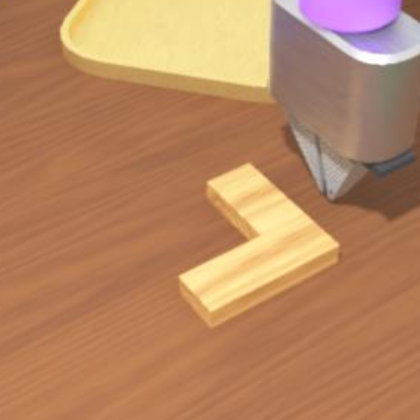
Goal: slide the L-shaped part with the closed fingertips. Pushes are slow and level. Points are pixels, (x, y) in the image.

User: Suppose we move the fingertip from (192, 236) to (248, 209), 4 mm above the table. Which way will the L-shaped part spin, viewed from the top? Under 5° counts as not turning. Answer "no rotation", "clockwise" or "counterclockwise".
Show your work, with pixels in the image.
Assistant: In the image, it goes mostly right.
The center of mass is at (258, 243).
The push's line passes above the center of mass.
Pushing right, above the center of mass, turns it clockwise.
Answer: clockwise
